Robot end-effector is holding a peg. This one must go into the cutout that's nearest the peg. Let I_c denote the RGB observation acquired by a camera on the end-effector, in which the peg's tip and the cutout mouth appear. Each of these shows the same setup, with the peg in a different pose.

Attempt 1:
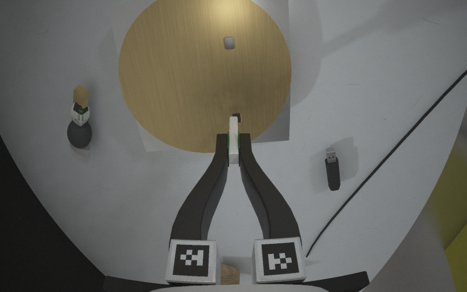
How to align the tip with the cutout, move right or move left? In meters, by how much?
0.0023 m right
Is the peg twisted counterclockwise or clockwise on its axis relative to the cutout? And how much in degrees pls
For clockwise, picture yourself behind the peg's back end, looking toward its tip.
5° clockwise
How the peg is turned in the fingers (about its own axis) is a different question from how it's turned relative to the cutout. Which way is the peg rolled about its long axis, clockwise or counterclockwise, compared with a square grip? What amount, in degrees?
0°
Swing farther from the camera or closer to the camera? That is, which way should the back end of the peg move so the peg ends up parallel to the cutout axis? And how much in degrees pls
0°
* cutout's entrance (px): (236, 118)

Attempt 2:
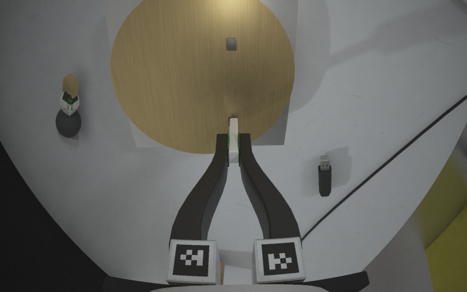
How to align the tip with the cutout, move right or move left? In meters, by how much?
0.0007 m left
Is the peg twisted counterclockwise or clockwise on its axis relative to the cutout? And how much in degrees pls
0°
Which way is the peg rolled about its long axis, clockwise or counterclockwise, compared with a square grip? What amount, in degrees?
0°
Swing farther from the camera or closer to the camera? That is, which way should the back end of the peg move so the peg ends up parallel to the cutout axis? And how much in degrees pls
7° farther
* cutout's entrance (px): (232, 122)

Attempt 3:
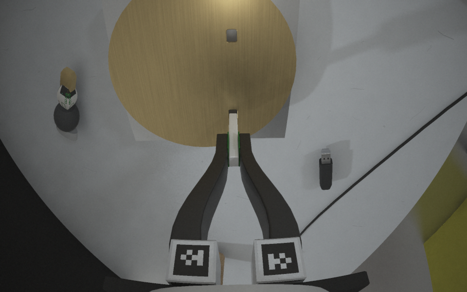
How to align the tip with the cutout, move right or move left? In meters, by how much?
0.0000 m
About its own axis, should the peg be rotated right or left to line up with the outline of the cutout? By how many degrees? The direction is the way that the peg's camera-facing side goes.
0°
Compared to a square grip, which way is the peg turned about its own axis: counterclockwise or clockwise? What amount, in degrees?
0°
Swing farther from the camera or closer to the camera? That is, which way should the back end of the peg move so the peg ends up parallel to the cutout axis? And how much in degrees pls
0°
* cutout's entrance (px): (233, 114)

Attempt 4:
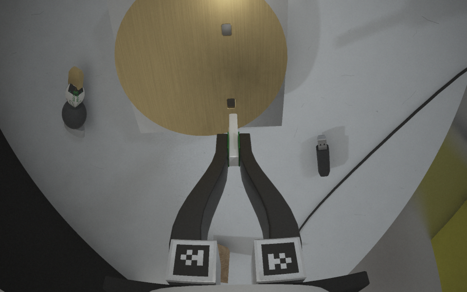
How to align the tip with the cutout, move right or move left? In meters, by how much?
0.0014 m left
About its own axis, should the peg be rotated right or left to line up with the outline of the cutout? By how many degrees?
2° left
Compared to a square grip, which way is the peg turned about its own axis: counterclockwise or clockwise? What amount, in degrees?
0°
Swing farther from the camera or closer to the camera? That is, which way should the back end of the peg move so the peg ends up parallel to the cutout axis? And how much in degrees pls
0°
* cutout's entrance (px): (231, 103)

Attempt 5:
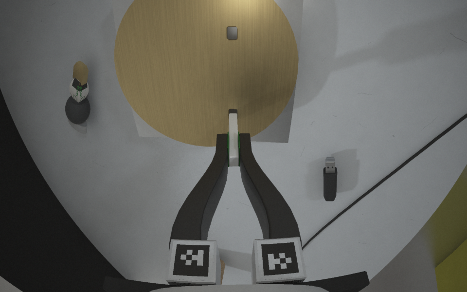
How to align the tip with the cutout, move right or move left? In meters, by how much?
0.0004 m left
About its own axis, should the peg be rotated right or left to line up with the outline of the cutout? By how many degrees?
0°
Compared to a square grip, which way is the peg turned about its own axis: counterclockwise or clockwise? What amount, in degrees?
0°
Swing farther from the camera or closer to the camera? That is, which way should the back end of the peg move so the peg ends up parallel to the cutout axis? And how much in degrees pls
2° closer
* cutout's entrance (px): (233, 114)

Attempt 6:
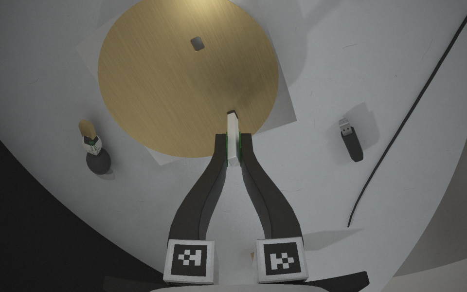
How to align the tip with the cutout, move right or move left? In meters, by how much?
0.0001 m right
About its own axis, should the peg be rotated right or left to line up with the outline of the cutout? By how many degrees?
0°
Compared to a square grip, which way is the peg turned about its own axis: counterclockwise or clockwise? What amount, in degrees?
21° counterclockwise
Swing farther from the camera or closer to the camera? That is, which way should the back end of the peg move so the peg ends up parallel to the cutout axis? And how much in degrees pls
0°
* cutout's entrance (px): (232, 115)

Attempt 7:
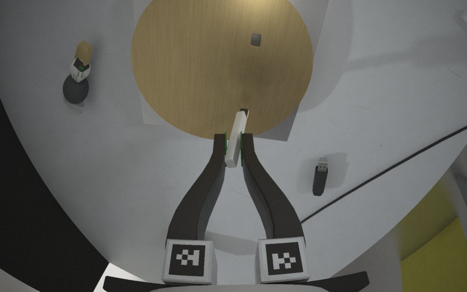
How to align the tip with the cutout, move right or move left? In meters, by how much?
0.0011 m right
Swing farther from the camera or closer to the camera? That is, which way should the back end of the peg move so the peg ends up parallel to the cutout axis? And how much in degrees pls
3° closer
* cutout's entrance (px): (243, 113)

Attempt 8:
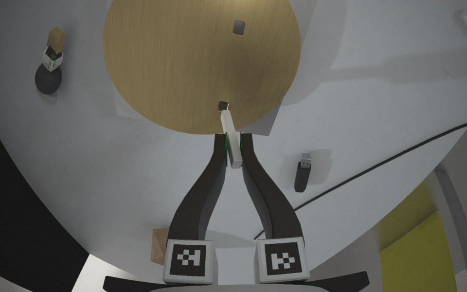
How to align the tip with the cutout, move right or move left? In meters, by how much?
0.0018 m left
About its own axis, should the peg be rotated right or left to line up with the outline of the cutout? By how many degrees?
1° left
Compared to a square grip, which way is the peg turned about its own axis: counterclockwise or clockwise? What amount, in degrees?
13° clockwise
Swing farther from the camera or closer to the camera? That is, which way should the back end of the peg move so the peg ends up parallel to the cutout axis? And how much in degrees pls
2° closer
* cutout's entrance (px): (223, 106)
